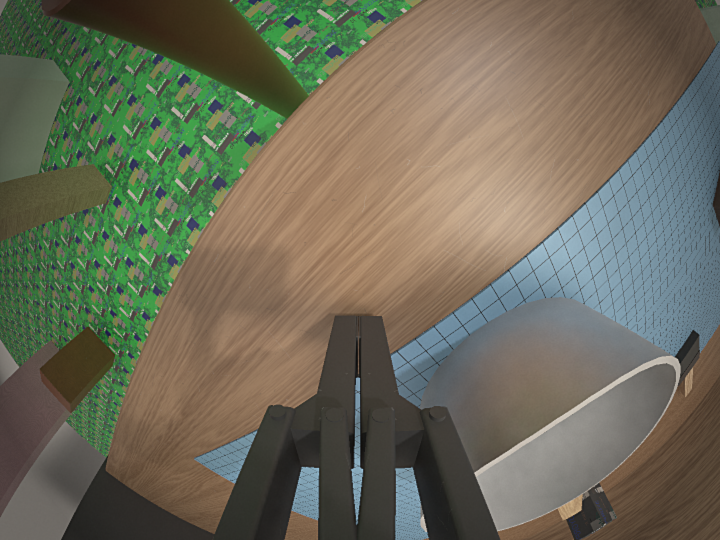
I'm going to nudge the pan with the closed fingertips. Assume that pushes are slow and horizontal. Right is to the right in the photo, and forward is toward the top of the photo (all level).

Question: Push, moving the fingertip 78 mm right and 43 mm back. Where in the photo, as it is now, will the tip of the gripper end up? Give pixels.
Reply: [494, 391]

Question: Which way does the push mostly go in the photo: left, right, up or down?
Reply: right

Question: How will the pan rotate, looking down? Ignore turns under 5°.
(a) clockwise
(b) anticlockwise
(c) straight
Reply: c

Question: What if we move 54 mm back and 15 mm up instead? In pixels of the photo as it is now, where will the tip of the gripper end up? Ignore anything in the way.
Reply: [358, 434]
